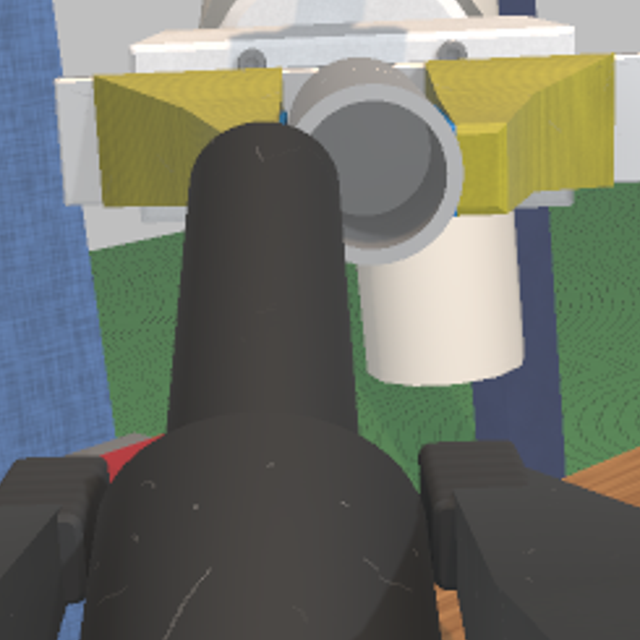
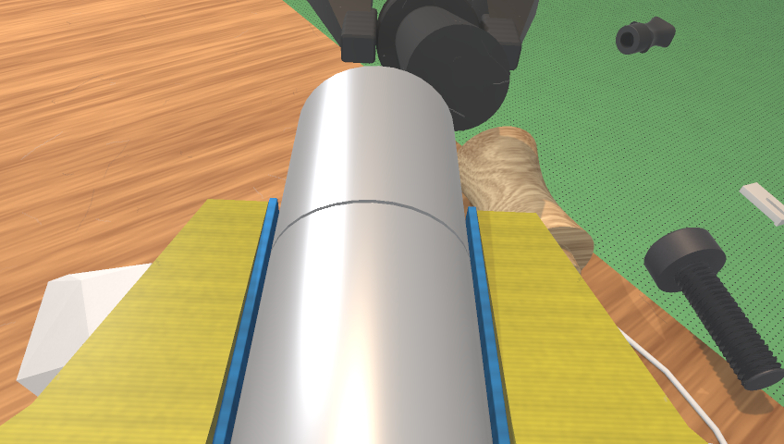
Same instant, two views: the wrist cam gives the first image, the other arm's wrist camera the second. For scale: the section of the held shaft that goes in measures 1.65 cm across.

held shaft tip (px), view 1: (264, 189)
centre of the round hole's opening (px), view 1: (372, 176)
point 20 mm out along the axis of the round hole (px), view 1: (380, 202)
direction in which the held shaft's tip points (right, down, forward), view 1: [-0.02, -0.59, 0.80]
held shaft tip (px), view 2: (457, 79)
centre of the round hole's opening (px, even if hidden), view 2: (375, 136)
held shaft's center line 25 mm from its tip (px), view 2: (441, 58)
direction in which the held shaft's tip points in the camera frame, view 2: [0.01, 0.40, -0.92]
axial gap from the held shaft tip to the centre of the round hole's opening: 14.4 mm
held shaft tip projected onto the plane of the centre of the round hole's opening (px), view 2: (465, 133)
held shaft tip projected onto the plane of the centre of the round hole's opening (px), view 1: (268, 171)

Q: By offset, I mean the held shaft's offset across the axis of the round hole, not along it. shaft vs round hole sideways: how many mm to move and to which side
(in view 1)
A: 12.5 mm, right

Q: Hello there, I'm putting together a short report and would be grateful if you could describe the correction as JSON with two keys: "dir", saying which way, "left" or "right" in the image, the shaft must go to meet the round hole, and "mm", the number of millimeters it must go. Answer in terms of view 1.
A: {"dir": "right", "mm": 12.5}

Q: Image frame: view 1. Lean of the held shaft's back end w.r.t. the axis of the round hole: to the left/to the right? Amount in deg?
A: 1 degree right

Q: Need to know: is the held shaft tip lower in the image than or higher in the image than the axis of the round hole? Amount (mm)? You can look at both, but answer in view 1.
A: 0.6 mm higher

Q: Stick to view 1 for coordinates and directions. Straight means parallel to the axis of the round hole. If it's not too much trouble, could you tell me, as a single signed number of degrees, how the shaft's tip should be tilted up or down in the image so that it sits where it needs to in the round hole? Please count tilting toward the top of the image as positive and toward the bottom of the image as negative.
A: -21°

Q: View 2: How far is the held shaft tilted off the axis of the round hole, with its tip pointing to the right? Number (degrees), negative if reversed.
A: 3

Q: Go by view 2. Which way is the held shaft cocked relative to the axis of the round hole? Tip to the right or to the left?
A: right

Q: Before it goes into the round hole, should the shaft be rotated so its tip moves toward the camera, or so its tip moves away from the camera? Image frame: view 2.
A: It should be rotated so its tip moves away from the camera.

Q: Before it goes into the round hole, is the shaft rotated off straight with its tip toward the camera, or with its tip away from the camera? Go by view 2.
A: It's rotated with its tip toward the camera.
